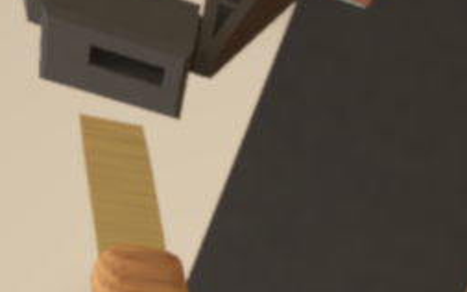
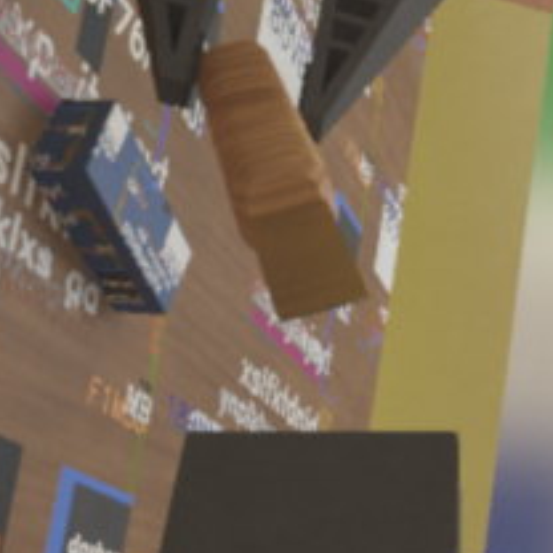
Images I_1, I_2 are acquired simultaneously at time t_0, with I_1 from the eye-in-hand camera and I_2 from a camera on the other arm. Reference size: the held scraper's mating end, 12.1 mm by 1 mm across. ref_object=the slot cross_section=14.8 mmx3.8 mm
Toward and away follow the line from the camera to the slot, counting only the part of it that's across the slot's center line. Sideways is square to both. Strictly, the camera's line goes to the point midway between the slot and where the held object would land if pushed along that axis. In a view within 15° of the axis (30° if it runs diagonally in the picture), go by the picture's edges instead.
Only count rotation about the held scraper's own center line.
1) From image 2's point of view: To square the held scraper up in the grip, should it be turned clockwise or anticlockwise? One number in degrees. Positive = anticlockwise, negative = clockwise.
-25.3
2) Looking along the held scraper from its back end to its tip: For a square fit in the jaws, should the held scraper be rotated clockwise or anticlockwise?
Anticlockwise
